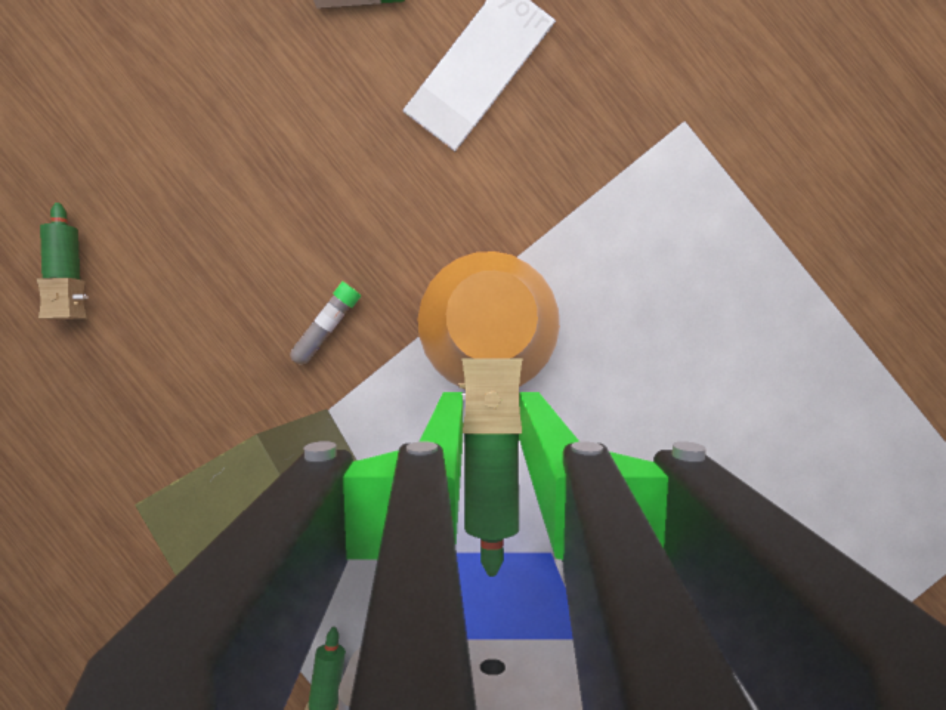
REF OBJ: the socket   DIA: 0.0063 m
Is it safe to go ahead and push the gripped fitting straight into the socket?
Yes. It's lined up and straight, so guide it straight in.

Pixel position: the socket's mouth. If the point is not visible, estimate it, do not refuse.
(492, 666)

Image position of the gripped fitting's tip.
(491, 574)

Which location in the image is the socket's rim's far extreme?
(492, 659)

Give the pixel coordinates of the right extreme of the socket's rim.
(504, 667)

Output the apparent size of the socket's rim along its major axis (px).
25

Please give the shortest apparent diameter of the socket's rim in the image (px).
16

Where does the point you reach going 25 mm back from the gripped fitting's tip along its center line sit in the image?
(491, 475)

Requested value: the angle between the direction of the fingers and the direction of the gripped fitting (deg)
98

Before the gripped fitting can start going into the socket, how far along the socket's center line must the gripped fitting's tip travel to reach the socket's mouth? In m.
0.023 m

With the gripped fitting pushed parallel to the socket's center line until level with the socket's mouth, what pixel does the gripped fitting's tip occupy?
(491, 666)
